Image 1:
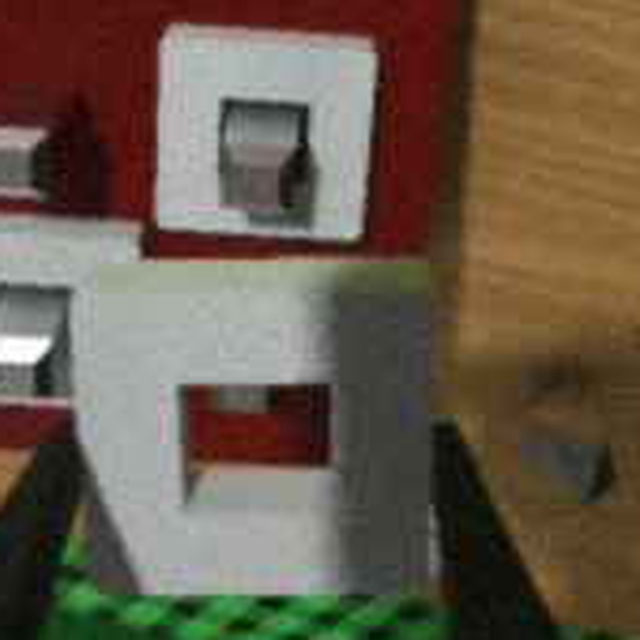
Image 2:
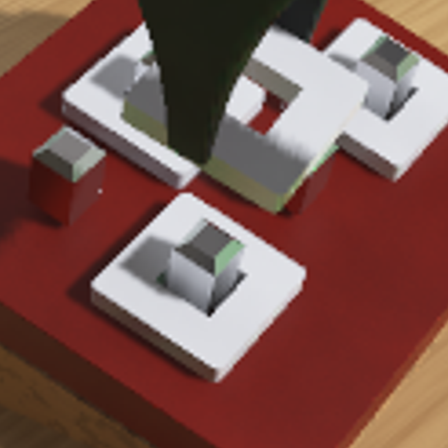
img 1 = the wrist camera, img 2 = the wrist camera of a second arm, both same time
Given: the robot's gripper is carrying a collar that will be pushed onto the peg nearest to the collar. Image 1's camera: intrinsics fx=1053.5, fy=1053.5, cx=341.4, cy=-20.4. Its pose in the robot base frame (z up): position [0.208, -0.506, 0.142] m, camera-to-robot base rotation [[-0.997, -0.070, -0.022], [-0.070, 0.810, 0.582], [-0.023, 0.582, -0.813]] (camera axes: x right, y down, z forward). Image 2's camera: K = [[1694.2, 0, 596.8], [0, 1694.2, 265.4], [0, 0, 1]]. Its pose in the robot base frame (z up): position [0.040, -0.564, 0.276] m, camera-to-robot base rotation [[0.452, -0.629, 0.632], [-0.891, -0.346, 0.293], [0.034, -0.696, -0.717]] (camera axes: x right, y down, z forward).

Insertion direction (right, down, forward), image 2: [-0.31, 0.55, 0.77]
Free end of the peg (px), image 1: (256, 185)
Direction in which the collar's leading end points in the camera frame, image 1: [0.00, -0.25, 0.97]
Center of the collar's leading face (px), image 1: (260, 407)

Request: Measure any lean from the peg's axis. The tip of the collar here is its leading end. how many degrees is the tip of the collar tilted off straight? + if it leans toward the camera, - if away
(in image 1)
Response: -3.0°
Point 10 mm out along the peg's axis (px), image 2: (217, 210)
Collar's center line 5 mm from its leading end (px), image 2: (250, 93)

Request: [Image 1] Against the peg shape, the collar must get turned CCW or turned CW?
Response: CW

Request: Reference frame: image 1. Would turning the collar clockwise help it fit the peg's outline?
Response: Yes.
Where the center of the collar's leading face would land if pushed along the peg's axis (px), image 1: (285, 172)
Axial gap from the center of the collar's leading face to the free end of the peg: 45.3 mm
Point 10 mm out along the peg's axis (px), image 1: (250, 224)
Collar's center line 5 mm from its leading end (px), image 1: (256, 444)
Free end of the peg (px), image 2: (210, 240)

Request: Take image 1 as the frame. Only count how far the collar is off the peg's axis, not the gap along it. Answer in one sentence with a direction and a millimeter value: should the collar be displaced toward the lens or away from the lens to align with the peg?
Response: It should be displaced 2.4 mm away from the lens.

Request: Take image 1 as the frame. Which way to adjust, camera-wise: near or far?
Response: Far.
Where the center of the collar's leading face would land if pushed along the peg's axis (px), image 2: (208, 259)

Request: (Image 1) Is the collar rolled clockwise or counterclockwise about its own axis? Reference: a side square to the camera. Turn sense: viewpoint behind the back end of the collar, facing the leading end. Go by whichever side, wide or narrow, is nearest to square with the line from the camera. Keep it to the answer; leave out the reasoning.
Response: Counterclockwise
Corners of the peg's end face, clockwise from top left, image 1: (235, 164), (280, 167), (277, 206), (233, 204)
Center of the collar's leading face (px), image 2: (244, 110)

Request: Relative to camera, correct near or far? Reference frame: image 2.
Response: Far

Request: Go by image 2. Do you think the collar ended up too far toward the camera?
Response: Yes

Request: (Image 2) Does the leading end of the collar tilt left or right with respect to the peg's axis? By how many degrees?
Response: 2.8 degrees left
